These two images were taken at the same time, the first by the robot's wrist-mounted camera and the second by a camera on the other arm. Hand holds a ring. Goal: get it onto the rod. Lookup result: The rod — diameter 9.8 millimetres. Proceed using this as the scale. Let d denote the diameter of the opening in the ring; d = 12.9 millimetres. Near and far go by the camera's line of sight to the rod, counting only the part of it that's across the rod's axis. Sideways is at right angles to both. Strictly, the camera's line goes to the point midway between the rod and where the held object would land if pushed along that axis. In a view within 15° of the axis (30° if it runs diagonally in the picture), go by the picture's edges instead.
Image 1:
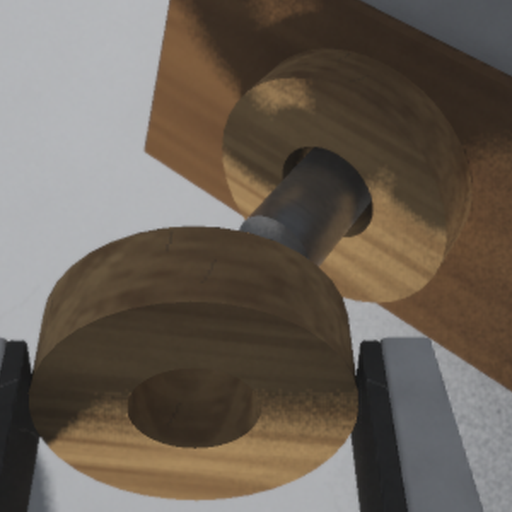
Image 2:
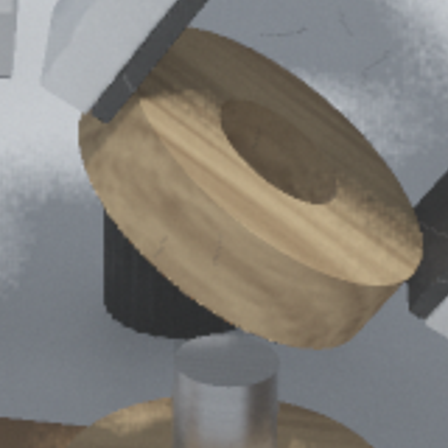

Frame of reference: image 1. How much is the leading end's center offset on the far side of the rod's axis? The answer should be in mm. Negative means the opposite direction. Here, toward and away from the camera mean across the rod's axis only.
-0.1
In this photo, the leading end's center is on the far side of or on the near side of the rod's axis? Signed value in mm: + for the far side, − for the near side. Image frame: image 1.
-0.1
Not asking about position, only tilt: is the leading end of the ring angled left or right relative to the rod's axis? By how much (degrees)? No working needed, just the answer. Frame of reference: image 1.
Left, 33 degrees
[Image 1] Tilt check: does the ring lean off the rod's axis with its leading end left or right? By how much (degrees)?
Left, 33 degrees
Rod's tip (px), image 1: (273, 253)
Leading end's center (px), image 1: (196, 329)
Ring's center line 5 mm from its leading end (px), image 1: (194, 374)
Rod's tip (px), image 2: (226, 360)
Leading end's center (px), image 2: (221, 216)
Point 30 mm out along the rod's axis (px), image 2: (234, 60)
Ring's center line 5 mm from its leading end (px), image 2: (254, 179)
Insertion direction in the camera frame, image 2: [0.01, 0.92, 0.38]
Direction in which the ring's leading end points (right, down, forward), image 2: [-0.54, 0.71, 0.45]
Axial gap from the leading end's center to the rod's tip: 14.4 mm
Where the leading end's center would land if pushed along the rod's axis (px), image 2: (218, 357)
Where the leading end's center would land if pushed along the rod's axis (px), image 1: (268, 247)
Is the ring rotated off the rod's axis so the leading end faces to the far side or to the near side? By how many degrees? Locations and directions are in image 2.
Far side, 7 degrees
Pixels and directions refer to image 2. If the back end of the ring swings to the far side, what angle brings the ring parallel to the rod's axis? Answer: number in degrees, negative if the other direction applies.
7
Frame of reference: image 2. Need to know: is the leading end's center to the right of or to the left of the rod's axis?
Left
